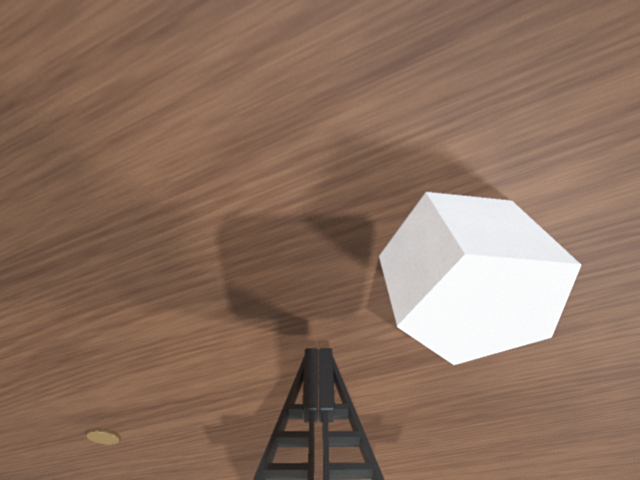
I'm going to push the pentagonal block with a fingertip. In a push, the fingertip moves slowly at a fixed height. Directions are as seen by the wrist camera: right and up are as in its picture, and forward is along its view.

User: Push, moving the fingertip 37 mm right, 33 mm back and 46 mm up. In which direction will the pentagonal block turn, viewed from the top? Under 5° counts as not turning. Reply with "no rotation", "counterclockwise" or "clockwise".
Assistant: clockwise
